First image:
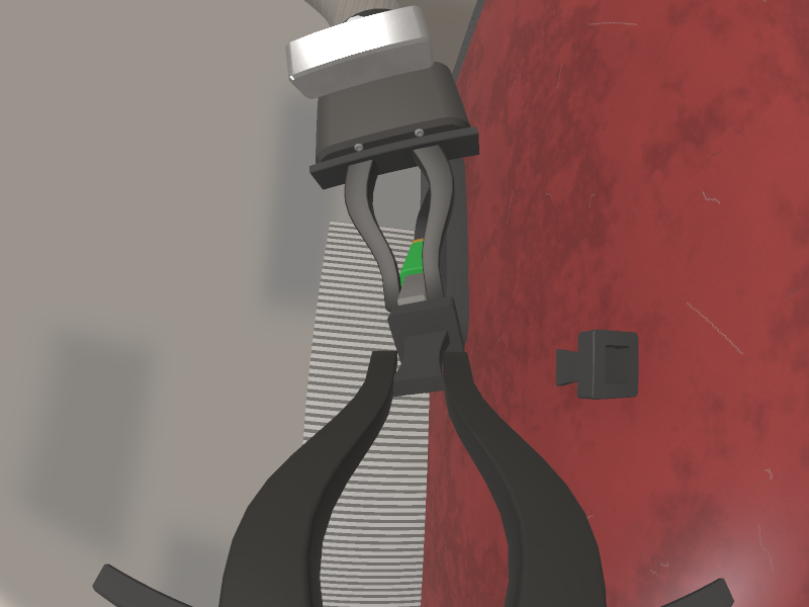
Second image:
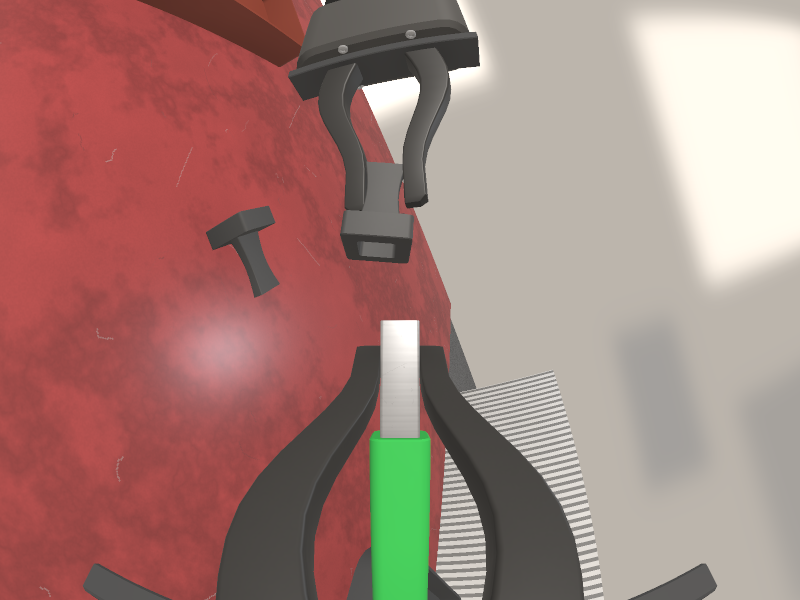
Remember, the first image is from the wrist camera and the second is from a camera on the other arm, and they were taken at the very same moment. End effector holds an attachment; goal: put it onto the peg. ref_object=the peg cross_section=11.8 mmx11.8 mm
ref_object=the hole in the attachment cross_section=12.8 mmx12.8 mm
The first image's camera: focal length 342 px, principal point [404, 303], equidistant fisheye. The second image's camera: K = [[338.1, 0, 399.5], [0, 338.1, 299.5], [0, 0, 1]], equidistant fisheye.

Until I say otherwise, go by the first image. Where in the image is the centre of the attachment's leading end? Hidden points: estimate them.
[429, 329]
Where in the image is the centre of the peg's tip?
[413, 309]
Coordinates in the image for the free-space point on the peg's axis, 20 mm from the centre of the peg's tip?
[409, 329]
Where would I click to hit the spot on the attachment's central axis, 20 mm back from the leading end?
[423, 358]
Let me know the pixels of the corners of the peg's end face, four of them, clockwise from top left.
[397, 299], [423, 294], [429, 319], [403, 323]
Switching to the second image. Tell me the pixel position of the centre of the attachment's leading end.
[376, 250]
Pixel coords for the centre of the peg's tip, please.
[400, 323]
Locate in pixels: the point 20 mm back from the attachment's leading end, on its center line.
[382, 199]
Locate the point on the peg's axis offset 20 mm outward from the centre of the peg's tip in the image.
[400, 264]
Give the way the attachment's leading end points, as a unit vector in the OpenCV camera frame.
[-0.07, 0.97, -0.24]
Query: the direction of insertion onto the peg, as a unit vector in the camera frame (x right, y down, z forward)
[0.00, 0.97, -0.22]
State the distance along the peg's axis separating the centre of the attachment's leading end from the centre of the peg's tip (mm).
25
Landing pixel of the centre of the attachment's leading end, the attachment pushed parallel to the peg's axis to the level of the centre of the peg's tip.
[375, 323]
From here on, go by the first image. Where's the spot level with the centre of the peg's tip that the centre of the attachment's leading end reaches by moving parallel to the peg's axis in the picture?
[430, 304]
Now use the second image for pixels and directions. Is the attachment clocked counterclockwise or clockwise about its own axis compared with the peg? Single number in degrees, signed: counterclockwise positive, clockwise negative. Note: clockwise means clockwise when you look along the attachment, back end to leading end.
2.2
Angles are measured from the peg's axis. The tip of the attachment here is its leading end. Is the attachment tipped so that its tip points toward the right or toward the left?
Its tip points toward the left.
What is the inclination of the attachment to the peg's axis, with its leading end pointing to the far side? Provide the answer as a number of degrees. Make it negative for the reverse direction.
-1.1
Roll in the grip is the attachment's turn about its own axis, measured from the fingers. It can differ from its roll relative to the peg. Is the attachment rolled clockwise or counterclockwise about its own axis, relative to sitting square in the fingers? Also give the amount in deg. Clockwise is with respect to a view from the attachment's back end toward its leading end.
14.6 degrees counterclockwise
